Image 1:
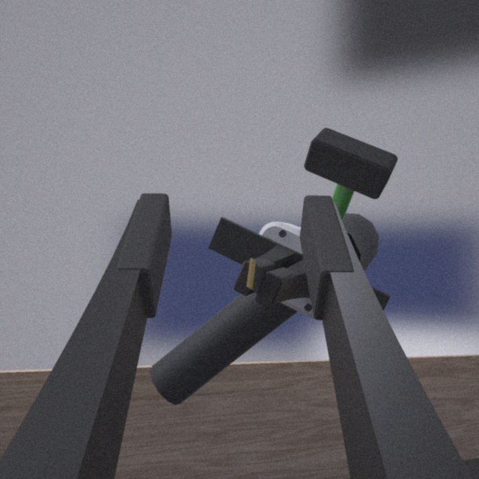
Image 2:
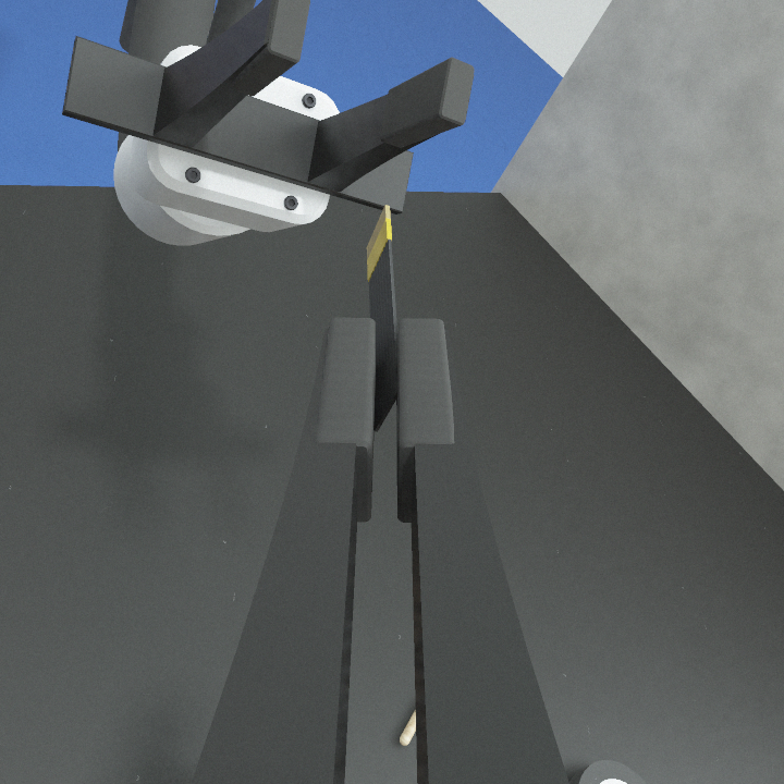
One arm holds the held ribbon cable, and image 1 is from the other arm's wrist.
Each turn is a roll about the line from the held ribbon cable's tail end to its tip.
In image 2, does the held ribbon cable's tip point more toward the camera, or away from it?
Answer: Away
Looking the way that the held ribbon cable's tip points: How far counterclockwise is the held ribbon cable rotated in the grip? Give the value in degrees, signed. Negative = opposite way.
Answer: -20
